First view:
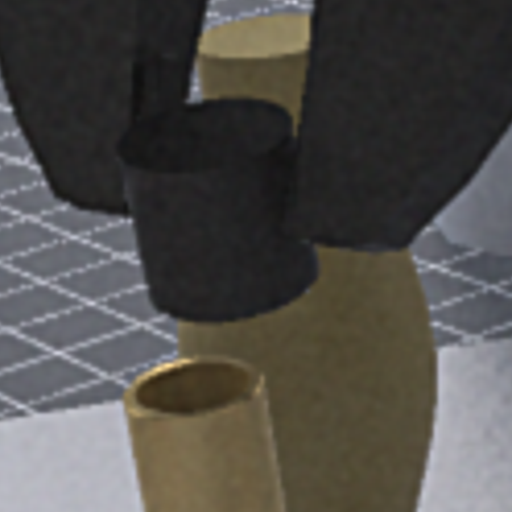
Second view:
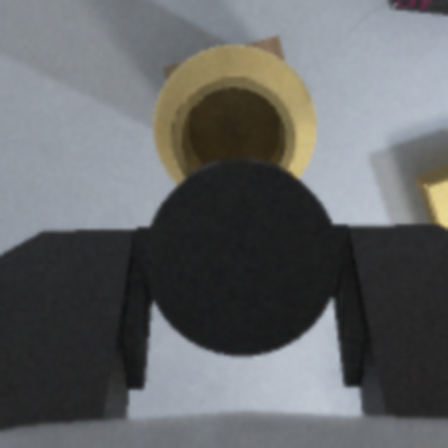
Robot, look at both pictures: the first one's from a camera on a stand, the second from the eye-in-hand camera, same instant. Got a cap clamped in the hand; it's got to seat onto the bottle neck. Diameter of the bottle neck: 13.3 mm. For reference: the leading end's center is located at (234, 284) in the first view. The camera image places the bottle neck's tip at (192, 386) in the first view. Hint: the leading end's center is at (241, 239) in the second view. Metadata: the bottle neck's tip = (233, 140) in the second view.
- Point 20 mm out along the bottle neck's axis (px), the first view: (157, 186)
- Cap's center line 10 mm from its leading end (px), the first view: (215, 187)
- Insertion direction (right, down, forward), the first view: [0.11, 0.84, 0.52]
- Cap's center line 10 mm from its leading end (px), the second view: (241, 251)
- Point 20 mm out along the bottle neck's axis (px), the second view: (232, 155)
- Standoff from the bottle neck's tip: 6 mm
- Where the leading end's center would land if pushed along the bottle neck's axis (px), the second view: (241, 229)
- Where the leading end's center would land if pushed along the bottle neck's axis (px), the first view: (244, 344)

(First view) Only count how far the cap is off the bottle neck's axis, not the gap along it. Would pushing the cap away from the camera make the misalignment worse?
Yes

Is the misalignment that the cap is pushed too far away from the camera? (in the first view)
Yes

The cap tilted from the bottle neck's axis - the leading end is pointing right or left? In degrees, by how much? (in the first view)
Right, 1.7°

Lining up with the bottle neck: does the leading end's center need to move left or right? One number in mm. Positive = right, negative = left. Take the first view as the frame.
-5

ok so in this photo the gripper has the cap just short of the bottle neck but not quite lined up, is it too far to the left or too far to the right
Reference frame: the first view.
too far to the right

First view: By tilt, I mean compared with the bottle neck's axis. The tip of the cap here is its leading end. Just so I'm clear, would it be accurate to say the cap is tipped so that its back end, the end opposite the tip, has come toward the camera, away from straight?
Yes

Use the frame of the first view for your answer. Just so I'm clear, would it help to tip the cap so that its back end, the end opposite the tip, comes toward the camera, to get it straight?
No
